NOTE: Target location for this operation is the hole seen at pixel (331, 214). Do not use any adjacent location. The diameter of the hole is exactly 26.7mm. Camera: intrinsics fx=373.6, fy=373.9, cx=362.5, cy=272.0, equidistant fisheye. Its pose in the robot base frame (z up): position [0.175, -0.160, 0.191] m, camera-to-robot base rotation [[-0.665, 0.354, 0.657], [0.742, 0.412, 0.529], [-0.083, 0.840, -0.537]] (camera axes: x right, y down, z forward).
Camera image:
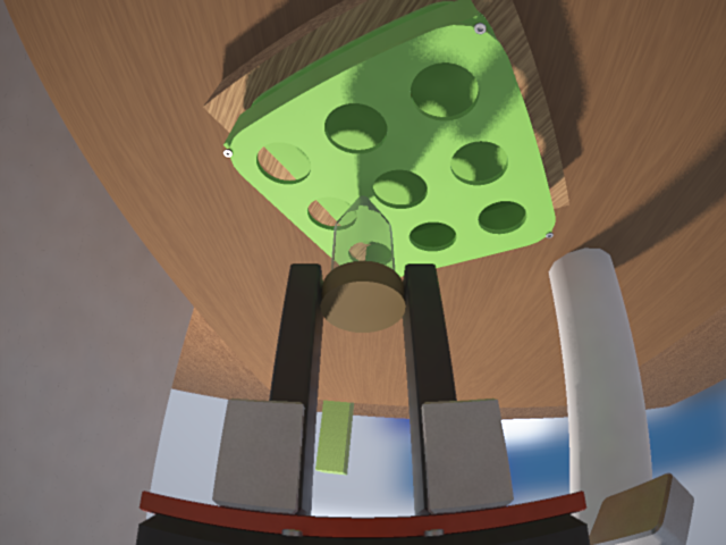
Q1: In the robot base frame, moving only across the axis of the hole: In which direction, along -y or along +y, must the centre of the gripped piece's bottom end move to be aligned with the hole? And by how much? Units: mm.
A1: -y, 3 mm
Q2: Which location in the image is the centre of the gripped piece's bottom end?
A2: [362, 201]
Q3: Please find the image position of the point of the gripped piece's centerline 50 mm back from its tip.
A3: [362, 277]
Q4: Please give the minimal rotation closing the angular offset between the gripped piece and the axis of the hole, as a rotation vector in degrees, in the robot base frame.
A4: [-3, 11, 0]
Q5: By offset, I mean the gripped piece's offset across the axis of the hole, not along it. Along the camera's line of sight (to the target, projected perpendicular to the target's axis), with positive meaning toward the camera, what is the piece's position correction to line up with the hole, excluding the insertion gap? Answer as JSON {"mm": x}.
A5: {"mm": -16}
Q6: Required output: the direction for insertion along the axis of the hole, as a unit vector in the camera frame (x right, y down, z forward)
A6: [0.08, -0.84, 0.54]
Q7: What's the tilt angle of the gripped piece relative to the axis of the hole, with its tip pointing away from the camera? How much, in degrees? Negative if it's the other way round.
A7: +10.6
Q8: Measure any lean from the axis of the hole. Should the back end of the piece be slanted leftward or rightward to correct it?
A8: It should be slanted leftward.
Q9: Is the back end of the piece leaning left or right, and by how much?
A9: Right, 3.3°
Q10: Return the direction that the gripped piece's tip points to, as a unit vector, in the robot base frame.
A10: [0.18, 0.05, -0.98]
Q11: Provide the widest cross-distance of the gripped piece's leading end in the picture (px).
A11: 13 px
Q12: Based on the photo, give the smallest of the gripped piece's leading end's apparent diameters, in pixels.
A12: 10 px
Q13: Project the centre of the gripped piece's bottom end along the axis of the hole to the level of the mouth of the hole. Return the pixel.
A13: [363, 197]
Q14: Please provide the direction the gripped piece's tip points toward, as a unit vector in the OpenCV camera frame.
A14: [0.00, -0.74, 0.68]
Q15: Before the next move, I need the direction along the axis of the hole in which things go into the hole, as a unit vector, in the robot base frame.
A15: [0.00, 0.00, -1.00]
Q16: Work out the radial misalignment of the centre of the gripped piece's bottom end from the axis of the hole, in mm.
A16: 22 mm
